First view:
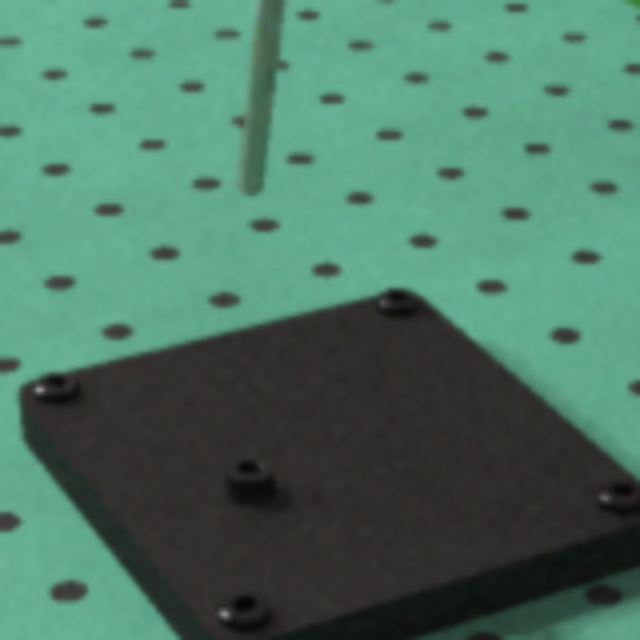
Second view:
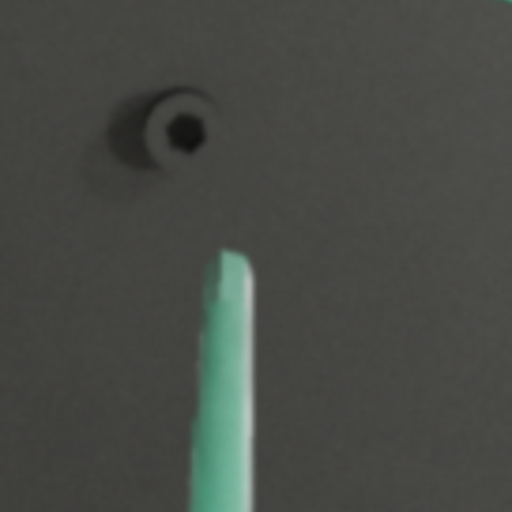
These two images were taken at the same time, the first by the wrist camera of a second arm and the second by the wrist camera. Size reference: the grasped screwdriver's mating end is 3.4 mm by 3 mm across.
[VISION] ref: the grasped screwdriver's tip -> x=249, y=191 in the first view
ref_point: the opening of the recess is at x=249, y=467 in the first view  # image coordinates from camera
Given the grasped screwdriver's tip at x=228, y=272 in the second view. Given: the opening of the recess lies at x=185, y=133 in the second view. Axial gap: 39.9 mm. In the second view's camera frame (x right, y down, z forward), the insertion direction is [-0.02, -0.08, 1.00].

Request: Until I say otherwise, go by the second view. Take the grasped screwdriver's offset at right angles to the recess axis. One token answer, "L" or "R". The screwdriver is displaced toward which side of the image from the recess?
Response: R
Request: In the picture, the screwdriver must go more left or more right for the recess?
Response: More left
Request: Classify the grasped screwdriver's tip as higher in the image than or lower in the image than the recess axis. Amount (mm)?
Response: 2.6 mm lower
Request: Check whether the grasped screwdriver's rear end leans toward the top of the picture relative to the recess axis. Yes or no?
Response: No
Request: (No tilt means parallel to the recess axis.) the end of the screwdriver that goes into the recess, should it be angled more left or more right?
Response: left
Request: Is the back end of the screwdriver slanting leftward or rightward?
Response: It slants leftward.
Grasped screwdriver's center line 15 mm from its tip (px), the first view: x=262, y=78
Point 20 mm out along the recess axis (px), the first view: x=245, y=339
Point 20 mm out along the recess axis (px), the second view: x=196, y=180
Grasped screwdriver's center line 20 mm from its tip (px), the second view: x=224, y=382
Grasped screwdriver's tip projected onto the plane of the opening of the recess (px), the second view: x=199, y=162
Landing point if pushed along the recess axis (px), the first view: x=256, y=456
